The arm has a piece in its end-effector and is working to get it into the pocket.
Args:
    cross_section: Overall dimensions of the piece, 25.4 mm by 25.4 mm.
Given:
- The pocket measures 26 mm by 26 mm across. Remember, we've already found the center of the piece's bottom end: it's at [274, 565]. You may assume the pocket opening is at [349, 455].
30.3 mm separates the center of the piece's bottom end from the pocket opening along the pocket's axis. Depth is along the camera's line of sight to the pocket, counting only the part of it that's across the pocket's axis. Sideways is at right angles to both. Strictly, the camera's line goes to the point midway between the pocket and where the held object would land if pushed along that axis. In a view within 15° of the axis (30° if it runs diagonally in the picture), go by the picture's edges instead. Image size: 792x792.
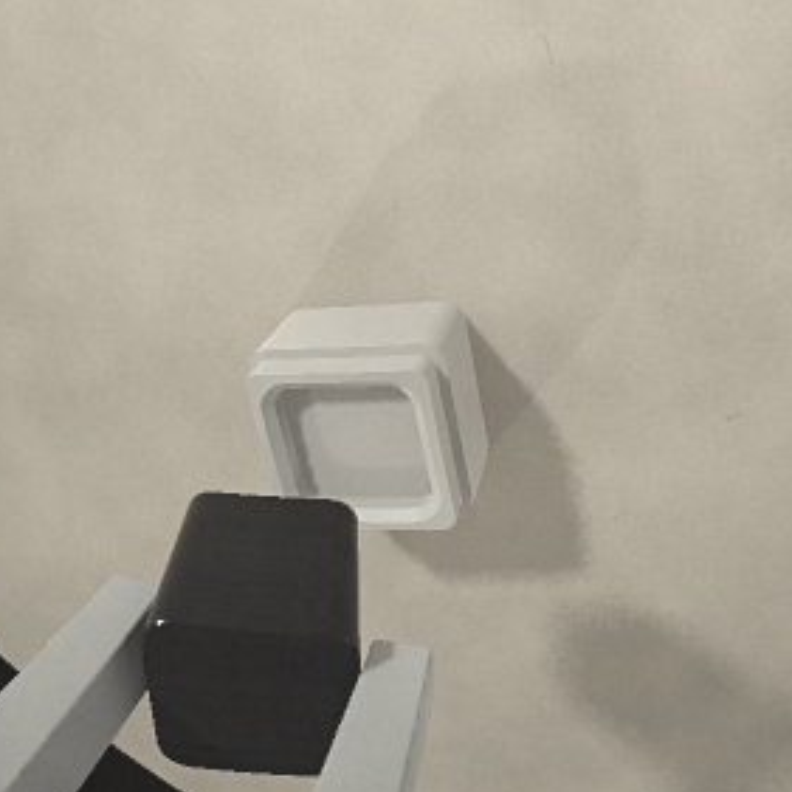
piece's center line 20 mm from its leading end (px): [263, 640]
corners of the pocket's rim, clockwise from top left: [266, 393], [407, 390], [434, 513], [298, 512]
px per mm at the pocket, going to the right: 5.7
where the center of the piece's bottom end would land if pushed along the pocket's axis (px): [331, 466]

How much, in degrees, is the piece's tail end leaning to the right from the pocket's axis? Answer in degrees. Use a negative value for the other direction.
11

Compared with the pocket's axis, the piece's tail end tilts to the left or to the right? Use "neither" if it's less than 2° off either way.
right

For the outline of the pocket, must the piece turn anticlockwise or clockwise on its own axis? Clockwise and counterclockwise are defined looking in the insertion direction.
anticlockwise

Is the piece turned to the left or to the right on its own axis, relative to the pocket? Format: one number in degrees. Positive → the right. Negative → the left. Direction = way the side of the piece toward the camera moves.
12

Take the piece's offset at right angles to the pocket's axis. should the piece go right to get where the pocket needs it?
yes

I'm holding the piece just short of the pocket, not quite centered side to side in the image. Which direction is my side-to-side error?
Leftward.

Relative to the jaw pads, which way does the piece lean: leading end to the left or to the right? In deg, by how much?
15° left

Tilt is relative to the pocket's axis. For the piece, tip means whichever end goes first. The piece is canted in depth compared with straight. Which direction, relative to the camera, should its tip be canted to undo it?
Toward the camera

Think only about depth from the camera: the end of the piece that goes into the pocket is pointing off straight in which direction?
Away from the camera

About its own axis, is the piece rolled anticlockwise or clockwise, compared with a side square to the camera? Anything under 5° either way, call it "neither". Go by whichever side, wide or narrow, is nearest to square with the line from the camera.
anticlockwise

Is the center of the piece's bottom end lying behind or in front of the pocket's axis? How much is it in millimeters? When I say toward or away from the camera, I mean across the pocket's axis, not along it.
4.3 mm behind

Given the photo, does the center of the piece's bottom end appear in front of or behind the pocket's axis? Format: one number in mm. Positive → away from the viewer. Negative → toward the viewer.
4.3
